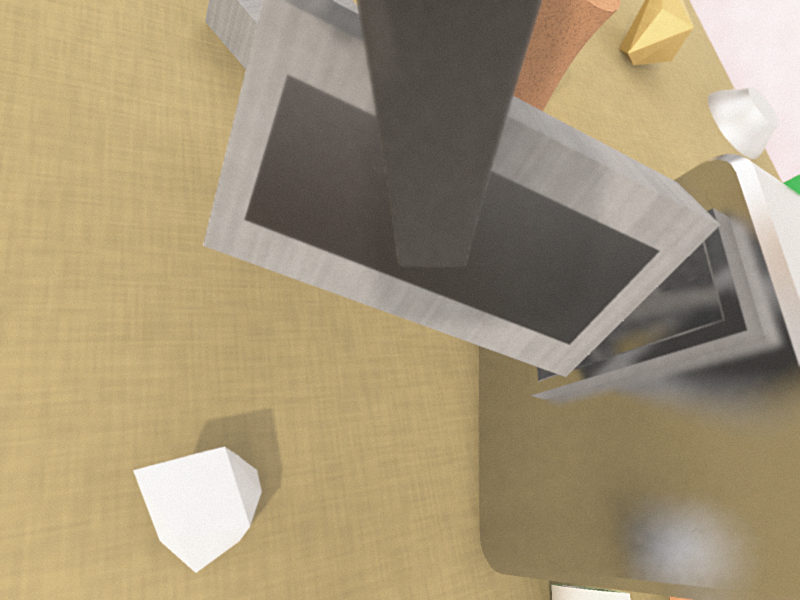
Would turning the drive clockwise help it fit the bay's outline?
Yes.
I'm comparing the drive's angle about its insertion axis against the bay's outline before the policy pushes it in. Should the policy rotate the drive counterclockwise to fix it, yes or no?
No.
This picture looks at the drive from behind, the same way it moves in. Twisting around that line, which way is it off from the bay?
Counterclockwise.
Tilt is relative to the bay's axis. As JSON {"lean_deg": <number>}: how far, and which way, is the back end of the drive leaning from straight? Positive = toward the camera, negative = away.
{"lean_deg": -9}
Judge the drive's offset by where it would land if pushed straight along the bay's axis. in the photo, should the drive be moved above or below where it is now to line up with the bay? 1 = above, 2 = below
2
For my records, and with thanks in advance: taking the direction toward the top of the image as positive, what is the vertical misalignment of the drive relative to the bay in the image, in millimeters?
+6.0 mm
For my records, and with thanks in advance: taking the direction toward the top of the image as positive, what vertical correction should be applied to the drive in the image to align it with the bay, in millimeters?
-6.0 mm
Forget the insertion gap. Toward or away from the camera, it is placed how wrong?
Too much toward the camera
